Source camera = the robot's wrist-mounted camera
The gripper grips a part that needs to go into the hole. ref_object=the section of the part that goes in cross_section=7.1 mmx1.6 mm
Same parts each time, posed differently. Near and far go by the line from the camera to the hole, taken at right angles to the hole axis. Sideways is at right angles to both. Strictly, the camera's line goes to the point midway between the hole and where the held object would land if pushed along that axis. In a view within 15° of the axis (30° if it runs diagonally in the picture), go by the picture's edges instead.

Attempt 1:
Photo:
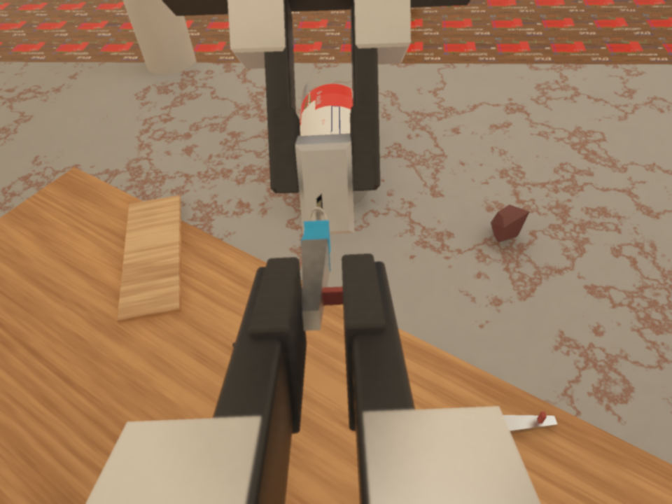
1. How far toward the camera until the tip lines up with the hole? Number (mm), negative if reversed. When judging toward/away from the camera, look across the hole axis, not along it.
0

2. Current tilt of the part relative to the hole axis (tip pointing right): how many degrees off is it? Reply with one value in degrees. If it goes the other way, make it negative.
0

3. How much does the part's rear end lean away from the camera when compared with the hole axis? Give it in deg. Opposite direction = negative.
0

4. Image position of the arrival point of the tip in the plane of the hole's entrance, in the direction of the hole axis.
(319, 204)

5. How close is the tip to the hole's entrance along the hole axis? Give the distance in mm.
5 mm

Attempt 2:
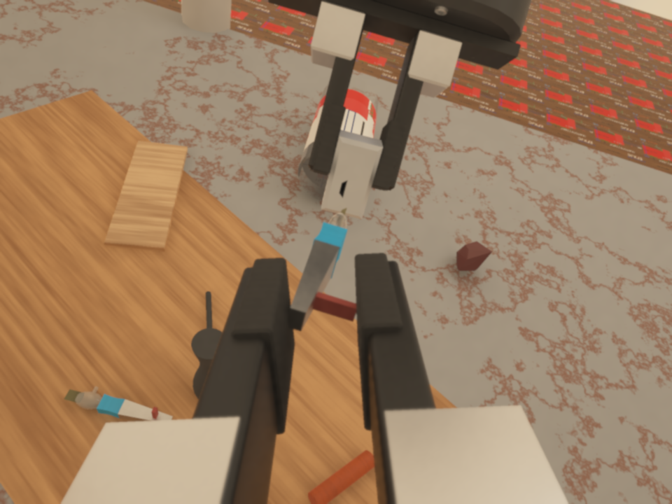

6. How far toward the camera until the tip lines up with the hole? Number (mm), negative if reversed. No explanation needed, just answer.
-5

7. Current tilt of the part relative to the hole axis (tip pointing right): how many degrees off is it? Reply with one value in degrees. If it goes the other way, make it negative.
7

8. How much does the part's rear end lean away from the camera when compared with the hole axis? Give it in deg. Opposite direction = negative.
-1

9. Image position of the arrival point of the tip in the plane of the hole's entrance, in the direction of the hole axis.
(344, 177)

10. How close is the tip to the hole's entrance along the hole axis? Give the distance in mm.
46 mm

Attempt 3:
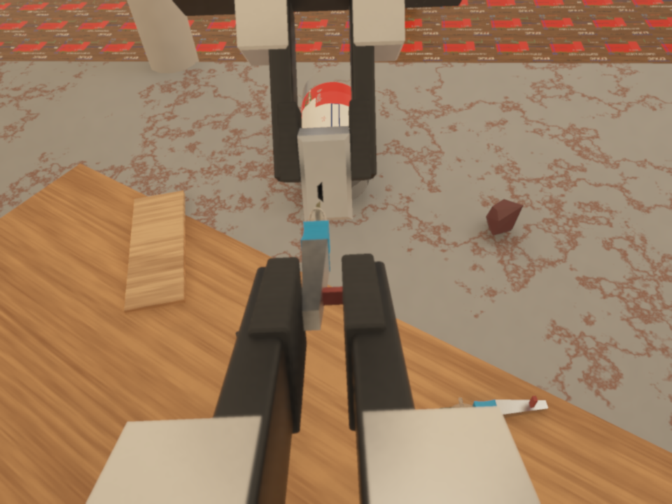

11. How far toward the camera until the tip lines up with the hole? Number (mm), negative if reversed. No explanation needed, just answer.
0

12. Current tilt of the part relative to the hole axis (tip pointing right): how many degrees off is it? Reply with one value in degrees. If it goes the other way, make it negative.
0

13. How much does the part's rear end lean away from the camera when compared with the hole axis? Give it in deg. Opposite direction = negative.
0

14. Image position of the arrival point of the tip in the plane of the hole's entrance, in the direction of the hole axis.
(320, 192)

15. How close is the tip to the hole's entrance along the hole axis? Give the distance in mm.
19 mm

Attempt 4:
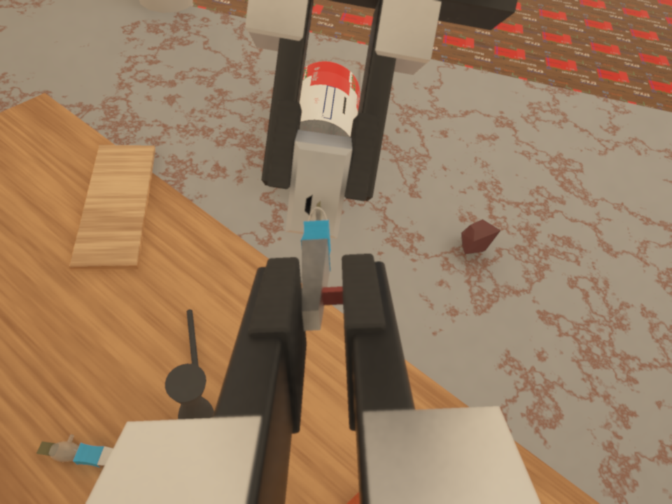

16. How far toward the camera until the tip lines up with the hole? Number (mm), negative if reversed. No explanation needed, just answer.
1

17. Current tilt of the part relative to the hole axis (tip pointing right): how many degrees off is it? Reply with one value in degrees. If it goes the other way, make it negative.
0

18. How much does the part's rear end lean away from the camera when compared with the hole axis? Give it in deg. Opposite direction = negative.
-3

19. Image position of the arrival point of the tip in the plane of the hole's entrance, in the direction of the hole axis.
(319, 208)

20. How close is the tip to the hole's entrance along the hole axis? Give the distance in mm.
1 mm

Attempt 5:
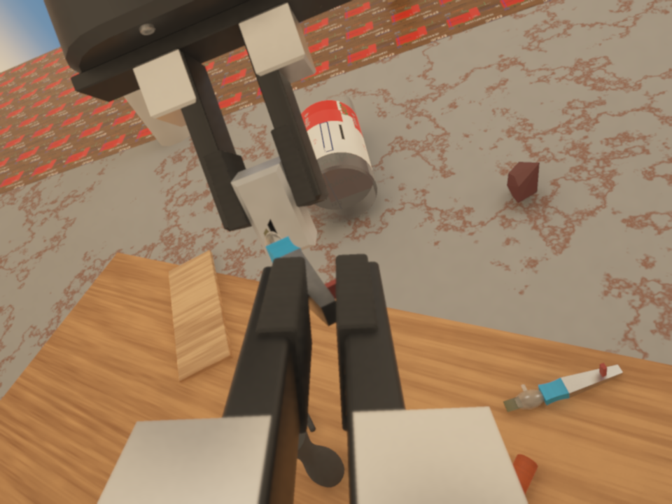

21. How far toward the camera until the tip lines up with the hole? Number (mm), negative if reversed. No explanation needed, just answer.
-1

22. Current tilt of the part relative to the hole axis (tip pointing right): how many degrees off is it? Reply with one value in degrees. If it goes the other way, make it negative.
-16

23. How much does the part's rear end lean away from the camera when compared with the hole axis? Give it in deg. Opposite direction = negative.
-14

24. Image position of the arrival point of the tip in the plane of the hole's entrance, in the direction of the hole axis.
(271, 225)

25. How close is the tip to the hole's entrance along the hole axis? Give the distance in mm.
12 mm

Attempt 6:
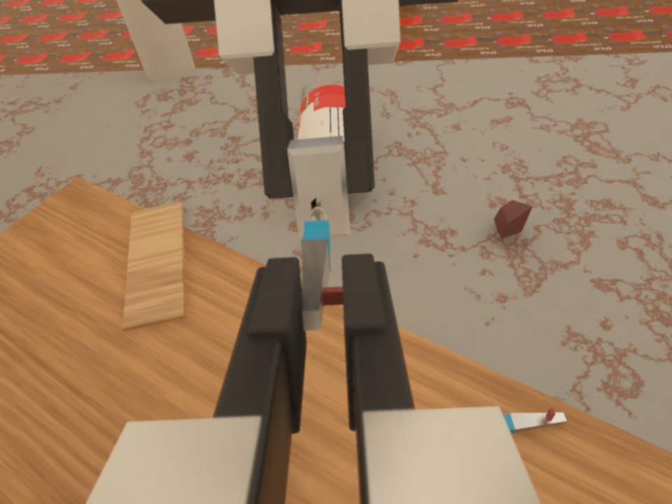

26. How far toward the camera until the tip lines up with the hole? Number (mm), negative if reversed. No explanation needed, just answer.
-1

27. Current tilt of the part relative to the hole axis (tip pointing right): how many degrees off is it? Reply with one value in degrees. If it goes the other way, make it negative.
0

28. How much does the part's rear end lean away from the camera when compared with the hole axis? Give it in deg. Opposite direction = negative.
0

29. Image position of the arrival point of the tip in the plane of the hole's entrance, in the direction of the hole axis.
(319, 206)

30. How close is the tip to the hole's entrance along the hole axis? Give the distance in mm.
3 mm
